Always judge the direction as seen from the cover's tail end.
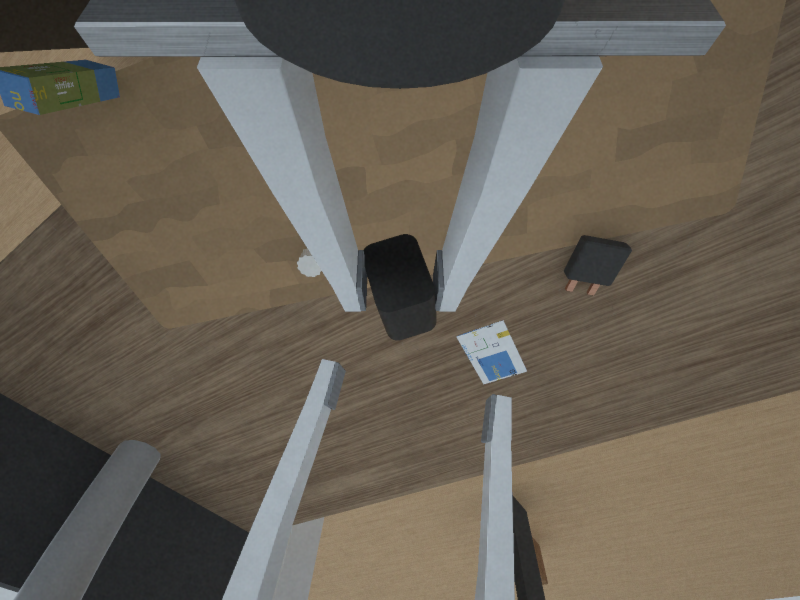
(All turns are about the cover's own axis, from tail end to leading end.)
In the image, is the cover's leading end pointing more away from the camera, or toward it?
Away
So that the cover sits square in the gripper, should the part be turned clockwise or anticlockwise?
Clockwise
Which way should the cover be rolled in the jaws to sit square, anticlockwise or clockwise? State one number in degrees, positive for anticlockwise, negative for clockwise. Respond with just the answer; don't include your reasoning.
-16.0
